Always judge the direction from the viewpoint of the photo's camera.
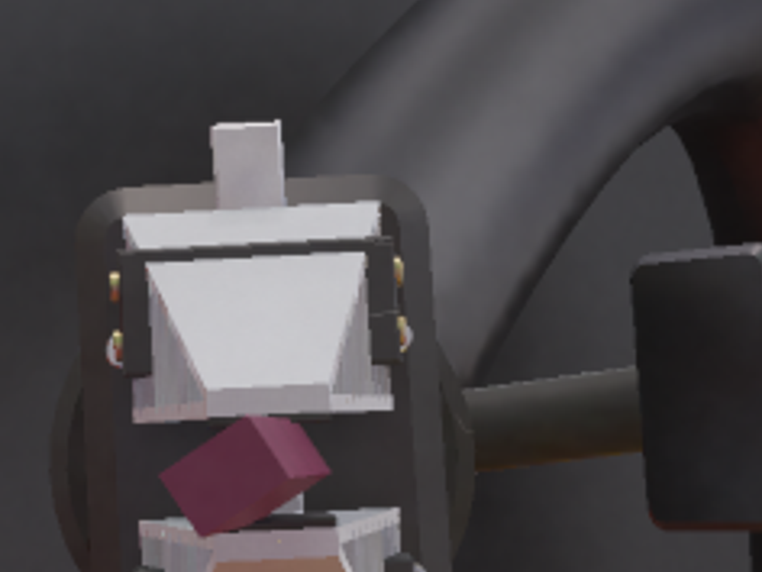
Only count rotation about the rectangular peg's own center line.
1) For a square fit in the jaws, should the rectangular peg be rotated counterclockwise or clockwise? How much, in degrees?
Clockwise, 30.9 degrees
